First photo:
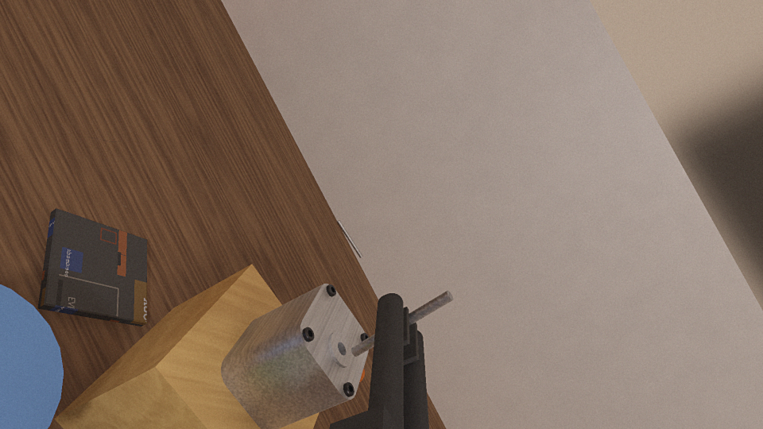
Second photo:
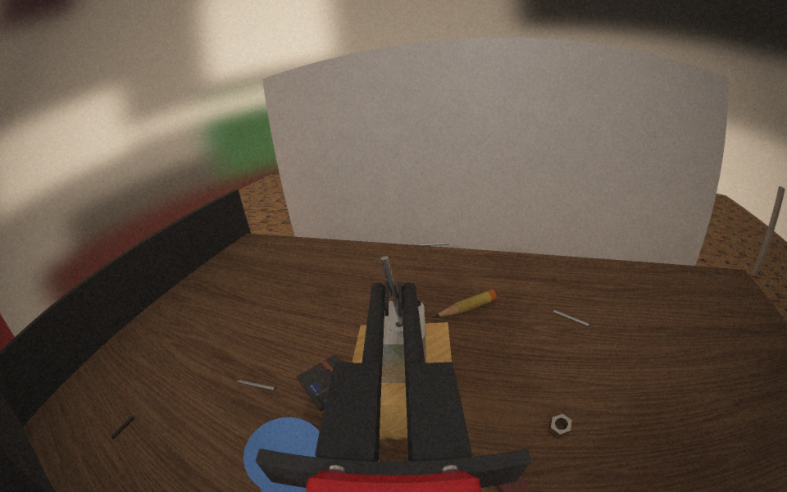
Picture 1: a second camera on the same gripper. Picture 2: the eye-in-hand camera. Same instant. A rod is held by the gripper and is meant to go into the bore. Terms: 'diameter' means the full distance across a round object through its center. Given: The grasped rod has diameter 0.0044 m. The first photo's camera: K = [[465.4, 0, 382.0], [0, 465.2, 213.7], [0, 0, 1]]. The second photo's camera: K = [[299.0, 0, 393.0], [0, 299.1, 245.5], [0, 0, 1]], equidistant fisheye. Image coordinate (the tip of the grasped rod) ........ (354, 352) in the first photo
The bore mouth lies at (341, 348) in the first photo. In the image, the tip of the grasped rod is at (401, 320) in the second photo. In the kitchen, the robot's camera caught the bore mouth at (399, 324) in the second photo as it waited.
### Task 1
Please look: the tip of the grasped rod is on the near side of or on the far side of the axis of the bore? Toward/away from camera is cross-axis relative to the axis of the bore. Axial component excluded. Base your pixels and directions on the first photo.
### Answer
Near side
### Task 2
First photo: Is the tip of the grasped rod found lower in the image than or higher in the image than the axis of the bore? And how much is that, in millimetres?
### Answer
4 mm lower
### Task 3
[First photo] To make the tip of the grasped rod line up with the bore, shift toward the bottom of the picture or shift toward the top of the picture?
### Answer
Up
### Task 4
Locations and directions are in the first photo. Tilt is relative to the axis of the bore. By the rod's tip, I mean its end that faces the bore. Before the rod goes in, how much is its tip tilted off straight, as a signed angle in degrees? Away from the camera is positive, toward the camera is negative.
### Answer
+3.1°
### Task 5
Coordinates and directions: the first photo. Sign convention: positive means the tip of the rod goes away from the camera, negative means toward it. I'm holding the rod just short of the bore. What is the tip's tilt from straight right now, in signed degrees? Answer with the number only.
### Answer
3.1
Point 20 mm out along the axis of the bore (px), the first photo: (378, 332)
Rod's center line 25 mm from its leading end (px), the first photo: (399, 325)
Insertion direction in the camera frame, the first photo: [-0.84, 0.45, 0.31]
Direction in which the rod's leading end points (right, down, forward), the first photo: [-0.77, 0.54, 0.33]
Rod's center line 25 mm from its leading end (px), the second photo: (393, 292)
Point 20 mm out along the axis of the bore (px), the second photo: (397, 302)
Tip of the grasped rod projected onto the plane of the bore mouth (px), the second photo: (402, 327)
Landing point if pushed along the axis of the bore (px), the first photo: (342, 357)
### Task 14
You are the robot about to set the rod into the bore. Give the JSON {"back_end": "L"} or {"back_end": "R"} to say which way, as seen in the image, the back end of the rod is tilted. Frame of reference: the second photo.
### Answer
{"back_end": "L"}
